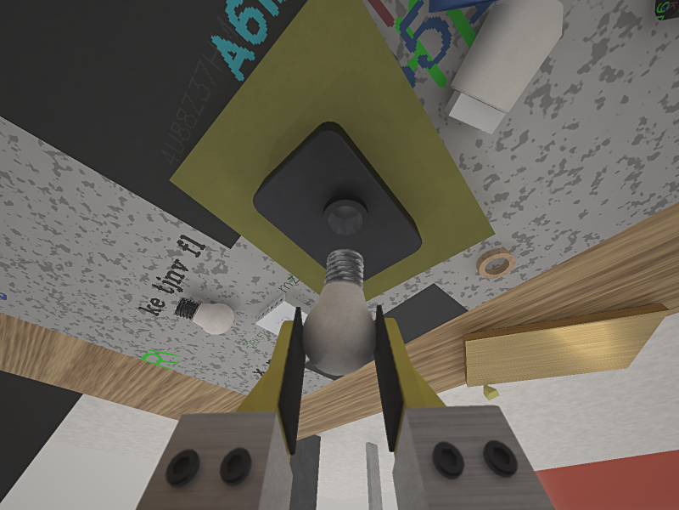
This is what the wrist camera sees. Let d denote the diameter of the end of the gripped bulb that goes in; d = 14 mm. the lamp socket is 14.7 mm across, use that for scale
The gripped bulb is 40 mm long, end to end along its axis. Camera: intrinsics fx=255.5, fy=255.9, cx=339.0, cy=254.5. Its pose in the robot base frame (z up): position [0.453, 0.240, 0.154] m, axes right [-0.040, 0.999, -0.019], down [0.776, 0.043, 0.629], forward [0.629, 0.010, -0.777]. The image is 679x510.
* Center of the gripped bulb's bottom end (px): (345, 259)
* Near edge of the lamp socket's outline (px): (345, 206)
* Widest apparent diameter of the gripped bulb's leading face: 35 px
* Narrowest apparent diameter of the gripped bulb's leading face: 21 px
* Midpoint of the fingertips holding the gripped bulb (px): (339, 330)
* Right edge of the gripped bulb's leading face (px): (363, 260)
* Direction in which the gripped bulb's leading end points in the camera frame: [0.08, -0.80, 0.59]
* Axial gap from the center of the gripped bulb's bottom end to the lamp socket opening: 21.4 mm
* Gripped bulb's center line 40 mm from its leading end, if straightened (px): (345, 359)
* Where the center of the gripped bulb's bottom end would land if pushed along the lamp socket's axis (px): (345, 228)

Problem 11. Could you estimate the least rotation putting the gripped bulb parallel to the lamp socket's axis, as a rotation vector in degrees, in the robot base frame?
[-3, -15, 0]

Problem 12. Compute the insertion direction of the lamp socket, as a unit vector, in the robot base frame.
[0.00, 0.00, -1.00]

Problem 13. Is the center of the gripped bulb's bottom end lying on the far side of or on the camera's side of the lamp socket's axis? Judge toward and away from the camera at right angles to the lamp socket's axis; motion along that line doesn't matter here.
Far side

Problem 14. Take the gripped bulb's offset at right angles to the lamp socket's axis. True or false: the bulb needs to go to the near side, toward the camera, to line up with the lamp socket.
True

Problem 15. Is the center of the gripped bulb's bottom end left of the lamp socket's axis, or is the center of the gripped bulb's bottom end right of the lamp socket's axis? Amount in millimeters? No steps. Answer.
Right, 0.1 mm

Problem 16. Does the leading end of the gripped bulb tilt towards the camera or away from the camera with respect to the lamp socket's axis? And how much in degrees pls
Towards, 14 degrees

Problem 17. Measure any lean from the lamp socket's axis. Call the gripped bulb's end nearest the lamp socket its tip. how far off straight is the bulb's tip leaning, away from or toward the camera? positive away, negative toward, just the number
-14°

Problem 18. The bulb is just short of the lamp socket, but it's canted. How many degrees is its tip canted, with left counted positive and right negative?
-4°

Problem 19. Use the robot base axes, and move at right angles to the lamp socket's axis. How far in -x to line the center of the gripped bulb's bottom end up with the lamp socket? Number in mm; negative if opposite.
3.6
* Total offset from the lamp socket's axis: 3.6 mm
